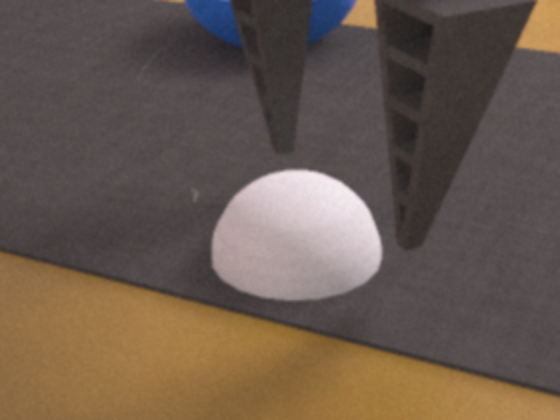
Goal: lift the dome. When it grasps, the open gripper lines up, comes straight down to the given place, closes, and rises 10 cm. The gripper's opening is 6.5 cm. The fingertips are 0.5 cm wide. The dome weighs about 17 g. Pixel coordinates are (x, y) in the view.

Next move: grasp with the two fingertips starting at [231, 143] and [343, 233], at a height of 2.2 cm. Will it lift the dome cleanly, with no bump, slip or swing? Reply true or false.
false
